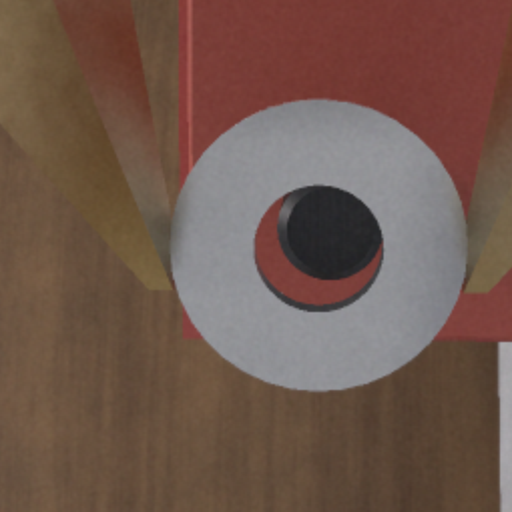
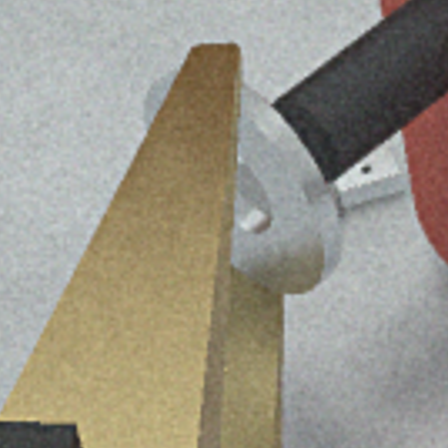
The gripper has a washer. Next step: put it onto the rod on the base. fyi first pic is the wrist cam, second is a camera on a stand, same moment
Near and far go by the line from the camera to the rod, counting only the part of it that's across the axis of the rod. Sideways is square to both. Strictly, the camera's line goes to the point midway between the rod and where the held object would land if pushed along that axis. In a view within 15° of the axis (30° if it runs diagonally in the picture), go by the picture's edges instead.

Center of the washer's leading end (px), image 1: (318, 243)
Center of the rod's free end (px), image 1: (330, 230)
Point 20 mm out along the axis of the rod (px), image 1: (332, 258)
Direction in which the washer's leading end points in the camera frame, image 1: [-0.01, -0.30, 0.95]
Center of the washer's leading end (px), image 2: (252, 170)
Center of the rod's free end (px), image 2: (298, 145)
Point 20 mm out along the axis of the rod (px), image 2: (201, 220)
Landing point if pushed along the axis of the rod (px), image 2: (295, 137)
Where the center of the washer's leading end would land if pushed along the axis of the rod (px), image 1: (318, 231)
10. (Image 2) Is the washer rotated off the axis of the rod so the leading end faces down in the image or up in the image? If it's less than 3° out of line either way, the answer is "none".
none
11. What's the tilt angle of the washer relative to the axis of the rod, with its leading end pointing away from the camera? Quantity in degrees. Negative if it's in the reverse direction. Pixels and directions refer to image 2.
0.0
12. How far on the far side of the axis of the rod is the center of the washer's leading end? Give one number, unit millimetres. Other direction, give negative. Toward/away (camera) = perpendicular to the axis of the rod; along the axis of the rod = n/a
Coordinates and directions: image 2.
-1.1
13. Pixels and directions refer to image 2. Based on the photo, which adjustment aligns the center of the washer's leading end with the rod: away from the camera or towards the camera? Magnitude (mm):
Away, 1.1 mm
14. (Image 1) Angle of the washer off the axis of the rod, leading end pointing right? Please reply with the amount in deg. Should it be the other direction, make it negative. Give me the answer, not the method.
0.0
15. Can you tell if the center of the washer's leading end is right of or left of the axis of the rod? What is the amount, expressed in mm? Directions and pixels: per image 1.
Left, 1.6 mm
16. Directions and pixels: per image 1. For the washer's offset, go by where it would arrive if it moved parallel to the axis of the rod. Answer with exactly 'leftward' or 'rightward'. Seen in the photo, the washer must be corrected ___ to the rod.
rightward
